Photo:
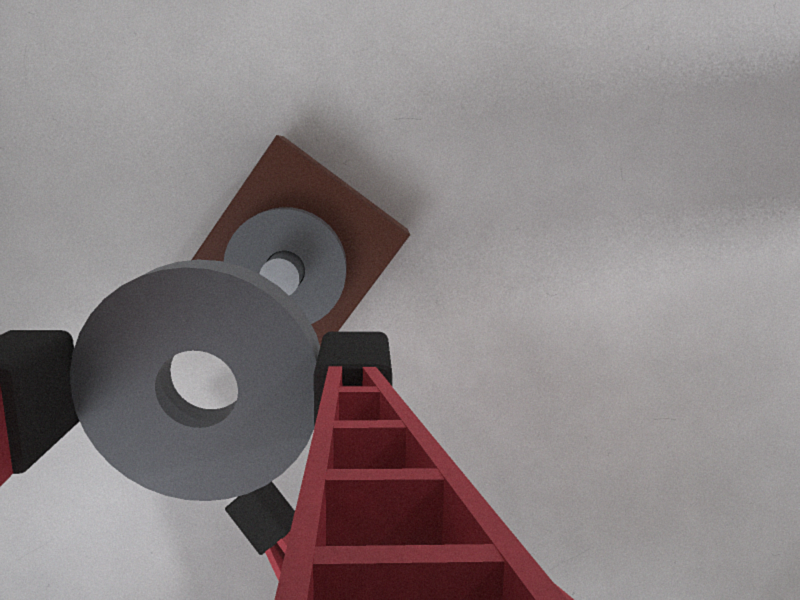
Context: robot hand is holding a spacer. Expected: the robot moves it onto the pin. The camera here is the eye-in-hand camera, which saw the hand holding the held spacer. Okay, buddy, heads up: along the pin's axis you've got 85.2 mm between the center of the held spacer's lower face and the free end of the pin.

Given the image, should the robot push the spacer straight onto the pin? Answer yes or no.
Yes. It's lined up and straight, so guide it straight on.
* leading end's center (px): (209, 373)
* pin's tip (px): (279, 278)
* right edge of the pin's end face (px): (299, 278)
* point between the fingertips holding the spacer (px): (201, 377)
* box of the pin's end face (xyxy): [259, 258, 299, 297]
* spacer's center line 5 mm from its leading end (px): (201, 384)
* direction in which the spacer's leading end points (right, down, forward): [-0.03, -0.24, 0.97]
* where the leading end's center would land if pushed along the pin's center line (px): (279, 278)
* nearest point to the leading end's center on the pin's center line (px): (208, 373)
